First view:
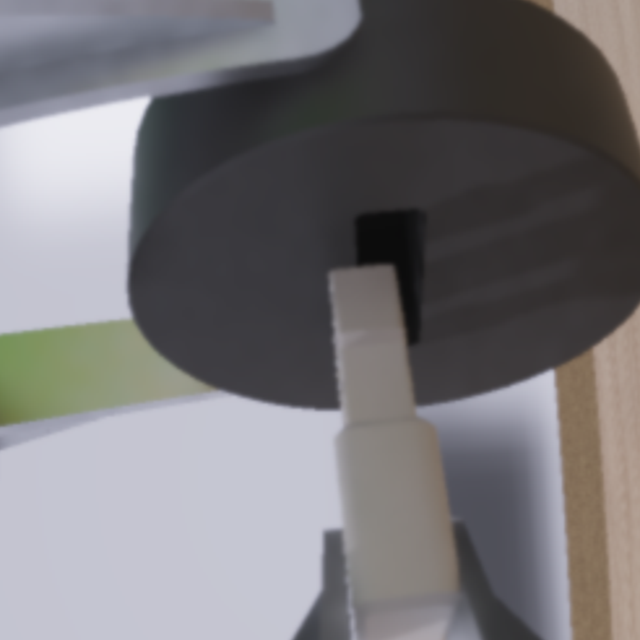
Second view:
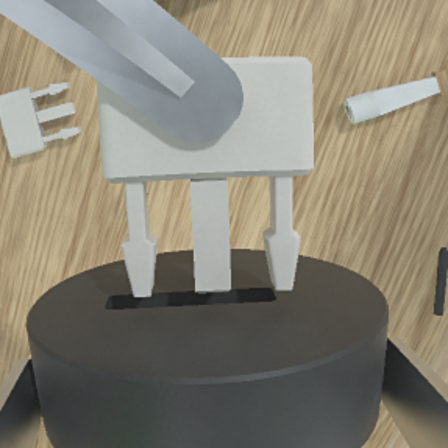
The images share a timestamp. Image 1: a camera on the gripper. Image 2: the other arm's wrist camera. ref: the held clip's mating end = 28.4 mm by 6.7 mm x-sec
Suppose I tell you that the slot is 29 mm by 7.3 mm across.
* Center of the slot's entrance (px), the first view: (390,286)
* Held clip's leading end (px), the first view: (363,328)
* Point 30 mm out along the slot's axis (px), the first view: (421,541)
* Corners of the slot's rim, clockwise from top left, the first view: (353,213), (426,207), (420,344), (362,350)
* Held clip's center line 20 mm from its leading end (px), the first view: (384,491)
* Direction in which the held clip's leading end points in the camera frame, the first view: [-0.12, -0.93, 0.36]
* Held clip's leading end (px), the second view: (212,287)
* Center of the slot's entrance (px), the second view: (190,298)
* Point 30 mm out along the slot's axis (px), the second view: (181,121)
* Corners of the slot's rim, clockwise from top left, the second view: (109,295), (271,287), (277,301), (104,310)
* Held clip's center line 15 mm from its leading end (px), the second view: (209,196)
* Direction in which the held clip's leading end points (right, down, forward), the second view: [0.04, 0.94, 0.35]
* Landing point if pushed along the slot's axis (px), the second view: (213,304)
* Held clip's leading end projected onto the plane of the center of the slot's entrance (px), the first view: (360,306)

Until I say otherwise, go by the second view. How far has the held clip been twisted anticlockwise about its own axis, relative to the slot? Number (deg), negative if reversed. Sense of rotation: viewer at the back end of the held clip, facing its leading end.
-1

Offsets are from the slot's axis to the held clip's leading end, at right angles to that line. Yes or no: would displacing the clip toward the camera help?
No

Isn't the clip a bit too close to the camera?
Yes
